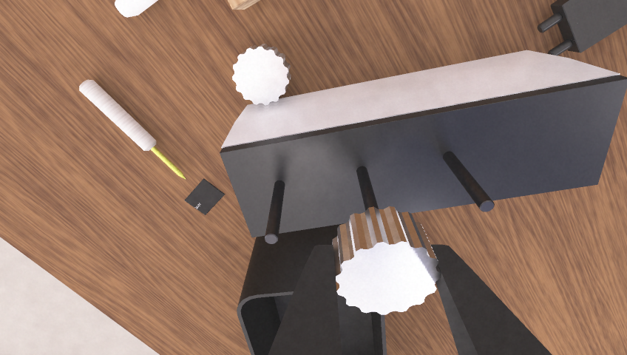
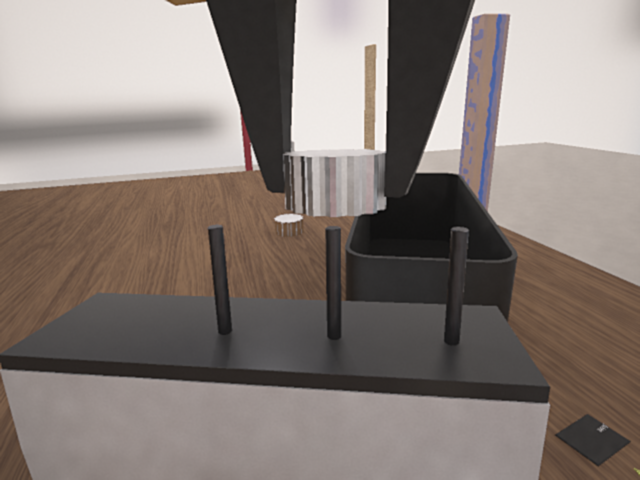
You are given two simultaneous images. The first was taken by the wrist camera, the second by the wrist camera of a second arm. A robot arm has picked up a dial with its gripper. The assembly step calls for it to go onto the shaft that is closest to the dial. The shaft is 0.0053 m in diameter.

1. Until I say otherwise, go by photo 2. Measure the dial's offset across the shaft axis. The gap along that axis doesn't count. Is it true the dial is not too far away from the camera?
No

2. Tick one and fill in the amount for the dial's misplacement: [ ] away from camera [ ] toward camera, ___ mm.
Away from camera, 3.8 mm

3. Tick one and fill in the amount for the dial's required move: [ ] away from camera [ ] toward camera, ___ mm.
Toward camera, 3.8 mm

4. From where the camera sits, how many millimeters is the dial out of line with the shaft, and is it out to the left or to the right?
1.0 mm, to the right
